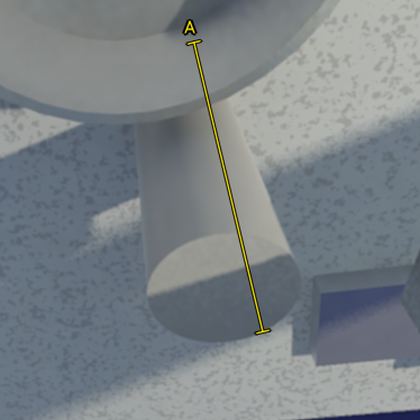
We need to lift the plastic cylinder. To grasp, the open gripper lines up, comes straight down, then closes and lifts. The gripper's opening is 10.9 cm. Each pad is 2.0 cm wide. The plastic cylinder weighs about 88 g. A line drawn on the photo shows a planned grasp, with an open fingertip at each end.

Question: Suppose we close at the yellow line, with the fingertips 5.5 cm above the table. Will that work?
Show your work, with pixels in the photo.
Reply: Open fingertips: [194, 42] and [262, 331]
Way in: clear.
The fingers overlap it by 2.9 cm from their tips.
Width at the pads: 3.8 cm
Once gripped, the pads press on it head-on.
Weight: about 88 g
Center of mass: [200, 195], 0.9 cm horizontally from the middle of where it's gripped
The pads can hold that.
Answer: Yes
